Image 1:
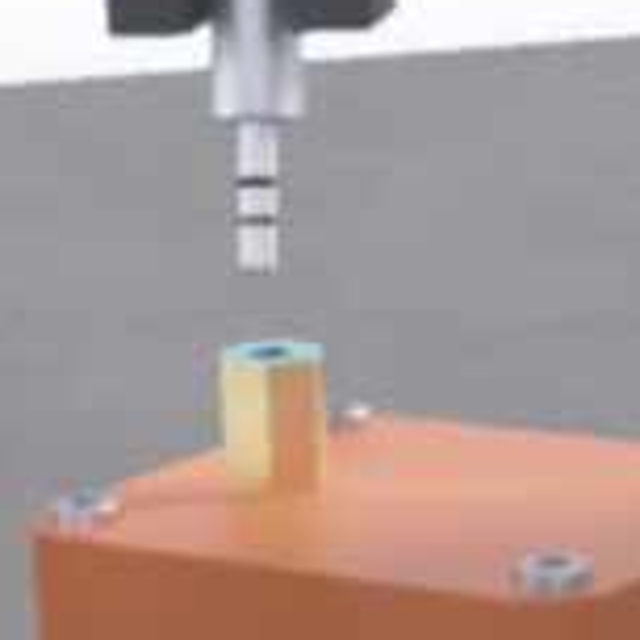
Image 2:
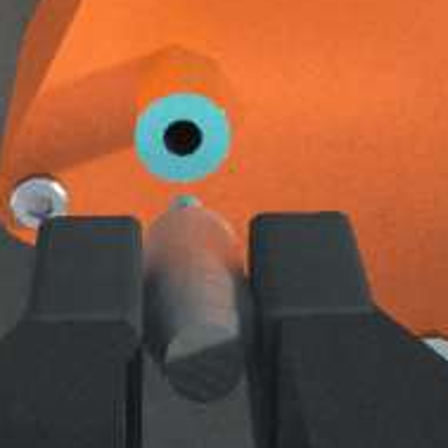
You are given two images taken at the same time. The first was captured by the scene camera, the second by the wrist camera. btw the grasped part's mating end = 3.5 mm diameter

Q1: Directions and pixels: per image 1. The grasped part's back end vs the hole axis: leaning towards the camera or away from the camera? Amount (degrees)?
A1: 13 degrees away

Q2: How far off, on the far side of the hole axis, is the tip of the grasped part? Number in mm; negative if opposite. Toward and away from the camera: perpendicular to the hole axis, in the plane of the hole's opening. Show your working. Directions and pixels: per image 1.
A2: Image 1: tip at [257, 272], hole at [270, 353]
Image 2: tip at [183, 211], hole at [182, 137]
Let g be the gap along the axis, d the offset away from image 1's camera, and s the offset to the right in image 1
s ≈ -0.8 mm
In image 1 it looks 7.4 mm out along the axis: 0.98 g + 0.21 d = 7.4
In image 2 it looks 6.9 mm out along the axis: 0.44 g - 0.89 d - 0.11 s = 6.9
Solving: g = 8.3 mm, d = -3.5 mm
=> -3.5

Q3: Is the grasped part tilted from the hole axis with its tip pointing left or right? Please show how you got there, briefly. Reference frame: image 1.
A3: Tip at [257, 272]
20 mm back along its center line: [256, 53]
If it were straight, that would be at [245, 54]
The difference has a component of 10.7 px right
At about 11.03 px/mm, that's 10.7 / 11.03 = 1.0 mm
Its back end leans asin(1.0 / 20) = 3° that way, so its tip points left
=> left

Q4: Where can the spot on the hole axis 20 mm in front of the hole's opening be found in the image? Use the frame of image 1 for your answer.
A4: [259, 139]

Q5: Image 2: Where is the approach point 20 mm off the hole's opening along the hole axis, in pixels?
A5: [190, 239]

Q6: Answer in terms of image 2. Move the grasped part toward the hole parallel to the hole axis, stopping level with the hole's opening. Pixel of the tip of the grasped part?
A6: [180, 171]

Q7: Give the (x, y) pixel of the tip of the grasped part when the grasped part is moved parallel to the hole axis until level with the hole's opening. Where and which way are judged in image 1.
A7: [261, 361]
